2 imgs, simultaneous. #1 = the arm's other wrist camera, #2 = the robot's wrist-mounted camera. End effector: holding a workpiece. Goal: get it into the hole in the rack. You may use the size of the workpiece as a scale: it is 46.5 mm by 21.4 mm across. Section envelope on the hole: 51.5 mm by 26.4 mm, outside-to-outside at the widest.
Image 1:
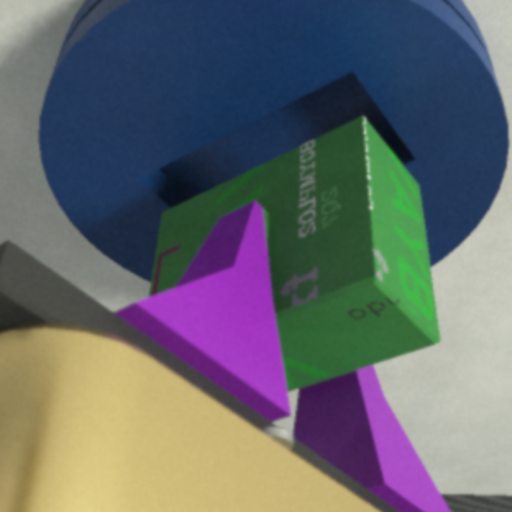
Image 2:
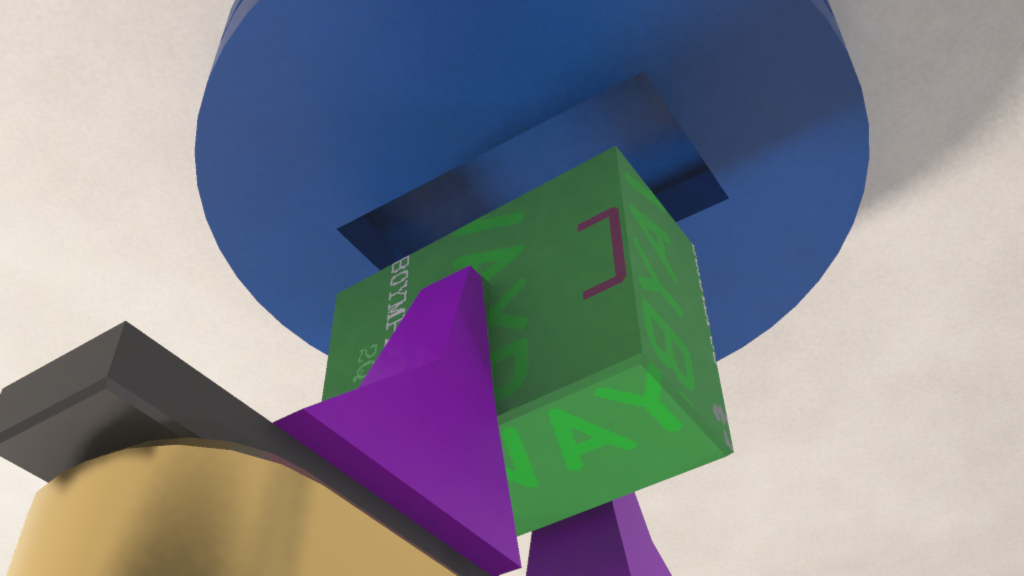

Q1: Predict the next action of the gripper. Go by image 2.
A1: Shift the workpiece 2.7 mm to the right. Then push it straight in.
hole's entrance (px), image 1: (275, 169)
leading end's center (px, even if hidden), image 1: (287, 196)
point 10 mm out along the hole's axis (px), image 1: (274, 204)
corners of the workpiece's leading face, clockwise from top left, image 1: (167, 210), (361, 117), (413, 182), (228, 261)
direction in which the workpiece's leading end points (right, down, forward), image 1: [0.01, -0.75, 0.66]
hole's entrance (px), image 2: (530, 213)
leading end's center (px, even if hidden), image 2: (512, 266)
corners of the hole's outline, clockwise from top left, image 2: (336, 229), (643, 71), (729, 198), (440, 327)
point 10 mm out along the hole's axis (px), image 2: (531, 262)
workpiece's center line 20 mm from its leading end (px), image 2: (514, 375)
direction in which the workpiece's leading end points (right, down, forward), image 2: [-0.01, -0.71, 0.71]
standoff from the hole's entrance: 9.4 mm
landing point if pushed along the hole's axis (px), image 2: (512, 221)
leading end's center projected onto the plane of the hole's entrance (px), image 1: (287, 164)

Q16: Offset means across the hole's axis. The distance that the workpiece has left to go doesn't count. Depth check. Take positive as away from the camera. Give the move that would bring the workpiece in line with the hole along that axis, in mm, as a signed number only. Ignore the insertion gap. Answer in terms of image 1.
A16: +1.6

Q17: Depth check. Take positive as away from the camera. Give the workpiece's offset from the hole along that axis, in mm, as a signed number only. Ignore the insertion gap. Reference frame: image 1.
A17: -1.6

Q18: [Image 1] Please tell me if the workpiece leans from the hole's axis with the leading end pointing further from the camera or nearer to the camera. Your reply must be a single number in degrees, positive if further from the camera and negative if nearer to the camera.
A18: -1
